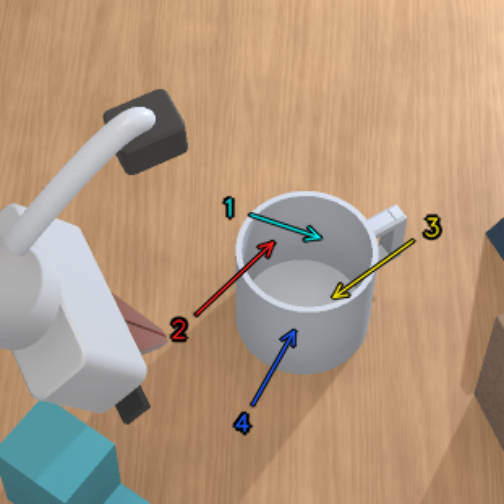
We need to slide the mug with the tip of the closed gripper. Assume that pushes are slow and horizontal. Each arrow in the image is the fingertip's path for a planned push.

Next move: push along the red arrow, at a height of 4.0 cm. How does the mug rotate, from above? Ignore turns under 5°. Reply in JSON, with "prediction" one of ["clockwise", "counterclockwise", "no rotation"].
{"prediction": "clockwise"}
